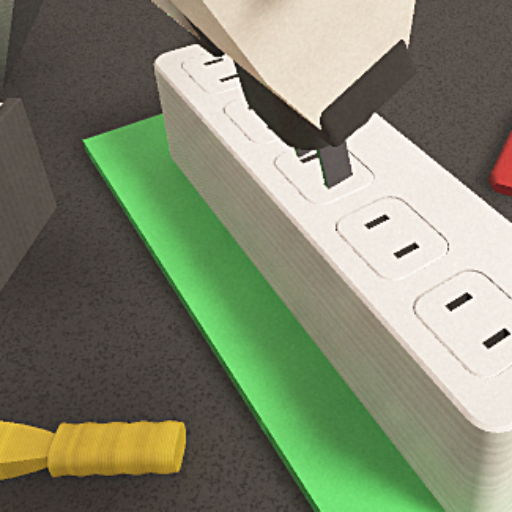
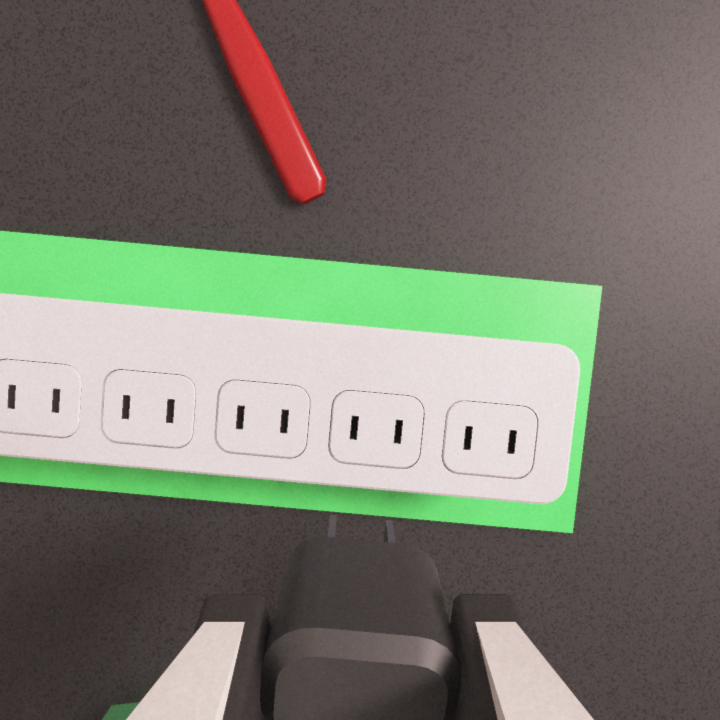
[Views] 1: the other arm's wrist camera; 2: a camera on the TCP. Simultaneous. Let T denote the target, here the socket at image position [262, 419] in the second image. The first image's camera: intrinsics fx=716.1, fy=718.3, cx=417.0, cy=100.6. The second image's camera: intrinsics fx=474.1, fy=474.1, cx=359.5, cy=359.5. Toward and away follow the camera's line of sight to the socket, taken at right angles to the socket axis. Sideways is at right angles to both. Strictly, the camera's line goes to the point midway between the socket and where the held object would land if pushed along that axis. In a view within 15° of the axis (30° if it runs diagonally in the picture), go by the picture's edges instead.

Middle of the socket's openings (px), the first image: [323, 168]
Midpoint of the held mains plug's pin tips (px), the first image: [324, 165]
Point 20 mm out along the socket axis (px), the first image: [321, 111]
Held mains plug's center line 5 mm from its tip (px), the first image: [320, 149]
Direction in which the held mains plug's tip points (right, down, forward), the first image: [0.08, 0.76, 0.65]
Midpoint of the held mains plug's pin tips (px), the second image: [360, 528]
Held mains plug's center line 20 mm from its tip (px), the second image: [360, 590]
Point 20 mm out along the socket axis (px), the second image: [245, 434]
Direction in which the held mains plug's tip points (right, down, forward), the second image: [0.00, -0.23, 0.97]
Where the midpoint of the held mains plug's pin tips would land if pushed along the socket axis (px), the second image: [360, 487]
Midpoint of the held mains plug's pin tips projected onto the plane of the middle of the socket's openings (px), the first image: [327, 257]
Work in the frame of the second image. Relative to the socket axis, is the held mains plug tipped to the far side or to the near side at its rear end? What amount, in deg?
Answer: 9.3 deg to the far side
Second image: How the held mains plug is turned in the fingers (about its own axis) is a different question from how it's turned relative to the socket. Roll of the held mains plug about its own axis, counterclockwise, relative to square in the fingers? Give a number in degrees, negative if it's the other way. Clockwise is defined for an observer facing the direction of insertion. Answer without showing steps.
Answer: -6.0
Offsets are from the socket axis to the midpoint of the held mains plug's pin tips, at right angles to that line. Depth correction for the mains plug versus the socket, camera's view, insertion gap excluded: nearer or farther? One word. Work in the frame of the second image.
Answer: nearer
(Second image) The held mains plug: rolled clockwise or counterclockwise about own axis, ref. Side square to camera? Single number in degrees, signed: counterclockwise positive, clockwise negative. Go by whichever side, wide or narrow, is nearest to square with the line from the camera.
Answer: -6.0
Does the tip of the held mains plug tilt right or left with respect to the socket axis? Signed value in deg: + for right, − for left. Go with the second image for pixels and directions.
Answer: -3.8
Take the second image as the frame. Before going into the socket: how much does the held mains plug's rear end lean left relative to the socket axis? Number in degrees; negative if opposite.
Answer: -3.8
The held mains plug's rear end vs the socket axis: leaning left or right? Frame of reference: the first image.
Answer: Left
